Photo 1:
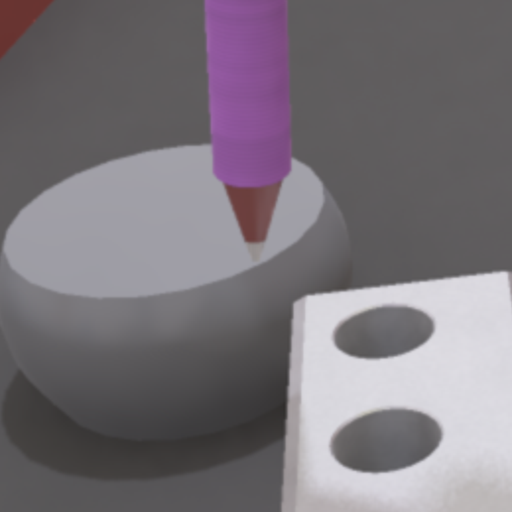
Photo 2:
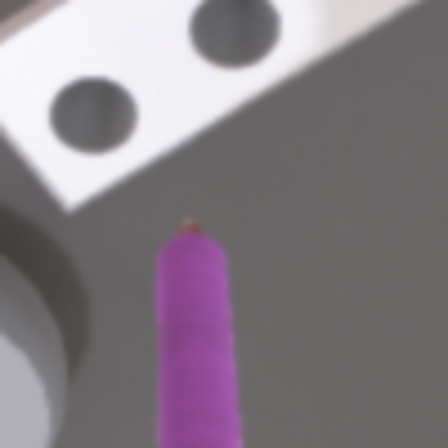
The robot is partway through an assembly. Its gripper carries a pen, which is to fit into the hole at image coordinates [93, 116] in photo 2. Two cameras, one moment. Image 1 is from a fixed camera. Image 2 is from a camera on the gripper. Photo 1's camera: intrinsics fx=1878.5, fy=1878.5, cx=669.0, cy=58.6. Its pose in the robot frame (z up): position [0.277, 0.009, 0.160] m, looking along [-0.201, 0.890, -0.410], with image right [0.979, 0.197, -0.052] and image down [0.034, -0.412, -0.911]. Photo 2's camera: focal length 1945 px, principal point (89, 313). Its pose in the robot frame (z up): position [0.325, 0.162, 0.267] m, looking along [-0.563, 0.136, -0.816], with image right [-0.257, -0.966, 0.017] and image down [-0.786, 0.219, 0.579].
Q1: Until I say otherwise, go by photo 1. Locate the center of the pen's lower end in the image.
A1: (255, 260)
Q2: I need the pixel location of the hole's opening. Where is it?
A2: (384, 330)
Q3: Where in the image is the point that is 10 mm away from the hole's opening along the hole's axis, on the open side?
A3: (374, 258)
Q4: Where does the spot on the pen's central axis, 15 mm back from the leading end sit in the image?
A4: (251, 144)
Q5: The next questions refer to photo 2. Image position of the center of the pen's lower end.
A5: (189, 221)
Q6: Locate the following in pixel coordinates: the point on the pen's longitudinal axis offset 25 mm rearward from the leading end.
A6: (193, 315)
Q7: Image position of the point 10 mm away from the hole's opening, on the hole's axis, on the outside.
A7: (94, 154)
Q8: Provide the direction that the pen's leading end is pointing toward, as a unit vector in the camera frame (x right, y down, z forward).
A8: [0.02, -0.49, 0.87]
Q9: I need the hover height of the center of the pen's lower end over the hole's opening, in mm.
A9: 15.0
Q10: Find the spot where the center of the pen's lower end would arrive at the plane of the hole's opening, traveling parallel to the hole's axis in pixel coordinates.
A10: (182, 162)
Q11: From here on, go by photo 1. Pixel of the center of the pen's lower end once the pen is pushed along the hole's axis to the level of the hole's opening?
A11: (274, 370)
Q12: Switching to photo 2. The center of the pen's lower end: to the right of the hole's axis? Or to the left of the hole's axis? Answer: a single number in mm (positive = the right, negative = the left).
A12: 11.6
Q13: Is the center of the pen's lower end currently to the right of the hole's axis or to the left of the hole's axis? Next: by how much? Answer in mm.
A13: 11.6 mm right
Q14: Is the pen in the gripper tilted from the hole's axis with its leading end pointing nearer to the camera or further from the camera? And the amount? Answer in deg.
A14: 6° further
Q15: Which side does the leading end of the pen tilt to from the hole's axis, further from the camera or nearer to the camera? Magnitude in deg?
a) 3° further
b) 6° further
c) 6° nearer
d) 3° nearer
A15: b
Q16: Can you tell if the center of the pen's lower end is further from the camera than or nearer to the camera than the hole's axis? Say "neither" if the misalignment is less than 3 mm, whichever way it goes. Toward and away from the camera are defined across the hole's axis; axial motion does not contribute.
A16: further
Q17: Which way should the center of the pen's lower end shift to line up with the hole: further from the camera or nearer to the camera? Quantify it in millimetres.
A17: 8.2 mm nearer
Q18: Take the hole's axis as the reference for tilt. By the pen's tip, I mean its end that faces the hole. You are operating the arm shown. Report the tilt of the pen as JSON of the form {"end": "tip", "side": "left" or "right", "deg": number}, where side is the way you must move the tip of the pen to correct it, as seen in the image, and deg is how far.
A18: {"end": "tip", "side": "left", "deg": 2}
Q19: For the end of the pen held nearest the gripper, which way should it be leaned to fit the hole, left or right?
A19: right
